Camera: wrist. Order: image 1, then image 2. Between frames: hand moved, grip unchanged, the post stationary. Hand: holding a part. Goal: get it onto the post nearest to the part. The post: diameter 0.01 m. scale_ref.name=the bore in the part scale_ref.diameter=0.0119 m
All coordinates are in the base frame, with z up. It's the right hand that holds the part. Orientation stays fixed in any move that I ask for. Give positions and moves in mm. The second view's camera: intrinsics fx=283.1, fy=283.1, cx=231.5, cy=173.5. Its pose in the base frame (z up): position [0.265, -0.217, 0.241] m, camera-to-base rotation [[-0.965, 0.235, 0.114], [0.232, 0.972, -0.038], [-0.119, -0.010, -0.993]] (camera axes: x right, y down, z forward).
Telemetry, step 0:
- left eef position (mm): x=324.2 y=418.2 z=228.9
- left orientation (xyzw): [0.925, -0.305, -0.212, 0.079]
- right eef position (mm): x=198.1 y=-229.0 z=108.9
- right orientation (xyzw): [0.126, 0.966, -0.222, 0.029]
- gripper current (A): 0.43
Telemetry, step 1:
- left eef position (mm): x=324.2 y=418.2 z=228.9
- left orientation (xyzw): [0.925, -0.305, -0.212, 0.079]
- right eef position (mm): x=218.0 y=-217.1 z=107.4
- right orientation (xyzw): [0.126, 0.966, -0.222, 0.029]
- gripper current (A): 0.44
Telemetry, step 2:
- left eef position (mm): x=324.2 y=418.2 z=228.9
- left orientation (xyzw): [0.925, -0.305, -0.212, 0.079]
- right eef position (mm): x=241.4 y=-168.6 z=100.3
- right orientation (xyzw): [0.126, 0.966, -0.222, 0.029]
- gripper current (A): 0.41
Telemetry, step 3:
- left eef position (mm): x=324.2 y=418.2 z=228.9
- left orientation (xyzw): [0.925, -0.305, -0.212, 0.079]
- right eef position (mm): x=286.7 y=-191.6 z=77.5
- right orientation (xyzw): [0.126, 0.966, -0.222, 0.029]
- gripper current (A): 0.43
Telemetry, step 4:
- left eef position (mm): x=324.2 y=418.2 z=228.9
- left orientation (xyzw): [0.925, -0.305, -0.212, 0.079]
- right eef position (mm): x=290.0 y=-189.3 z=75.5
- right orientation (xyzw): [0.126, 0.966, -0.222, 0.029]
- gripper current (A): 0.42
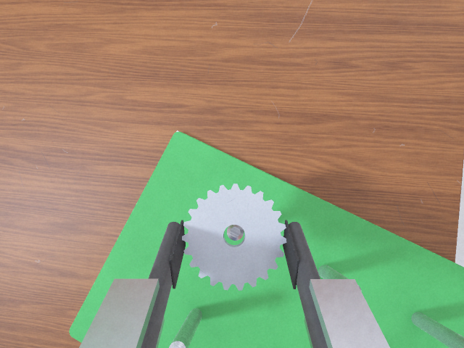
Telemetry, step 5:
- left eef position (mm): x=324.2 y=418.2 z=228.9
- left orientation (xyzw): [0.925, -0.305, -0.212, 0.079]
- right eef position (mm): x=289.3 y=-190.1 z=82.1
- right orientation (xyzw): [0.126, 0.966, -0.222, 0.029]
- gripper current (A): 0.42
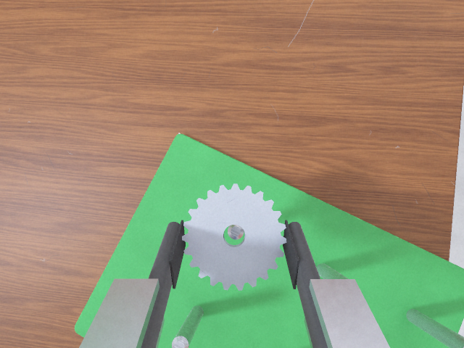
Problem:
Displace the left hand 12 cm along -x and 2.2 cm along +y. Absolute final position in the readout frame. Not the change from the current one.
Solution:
x=204.2 y=440.2 z=228.9
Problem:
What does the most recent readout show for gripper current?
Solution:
0.42 A
